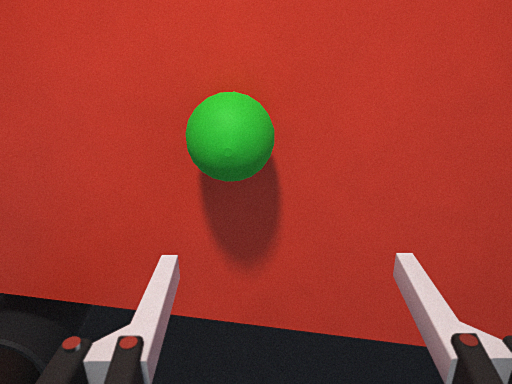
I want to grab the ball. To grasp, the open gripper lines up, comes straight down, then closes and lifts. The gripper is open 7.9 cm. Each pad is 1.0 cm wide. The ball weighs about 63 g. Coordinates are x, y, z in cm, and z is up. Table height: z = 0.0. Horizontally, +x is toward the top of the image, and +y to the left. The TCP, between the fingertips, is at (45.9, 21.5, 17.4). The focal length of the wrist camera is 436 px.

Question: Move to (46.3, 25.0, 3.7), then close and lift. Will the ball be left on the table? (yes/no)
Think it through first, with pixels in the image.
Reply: Open fingertips: (159, 138) and (281, 137)
Their height above the table: 3.7 cm
Way in: clear.
The fingers overlap it by 2.2 cm from their tips.
Width at the pads: 5.5 cm
Once gripped, the pads press on it about 10° from head-on.
Weight: about 63 g
Center of mass: (230, 137), 0.2 cm horizontally from the middle of where it's gripped
The pads can hold that.
Answer: no

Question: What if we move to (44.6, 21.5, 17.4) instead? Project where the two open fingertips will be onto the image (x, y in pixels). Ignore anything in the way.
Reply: (181, 294) and (389, 293)

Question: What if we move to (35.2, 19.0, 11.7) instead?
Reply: (250, 362) and (384, 361)

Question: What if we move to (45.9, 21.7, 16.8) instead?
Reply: (175, 258) and (384, 256)

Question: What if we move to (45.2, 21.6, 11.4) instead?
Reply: (196, 208) and (356, 206)

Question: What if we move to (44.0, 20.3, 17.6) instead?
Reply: (212, 311) and (420, 310)

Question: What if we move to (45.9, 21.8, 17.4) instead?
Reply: (169, 266) and (385, 264)

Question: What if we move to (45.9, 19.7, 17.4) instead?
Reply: (229, 266) and (444, 264)

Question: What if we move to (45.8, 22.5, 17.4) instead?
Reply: (152, 267) and (367, 265)
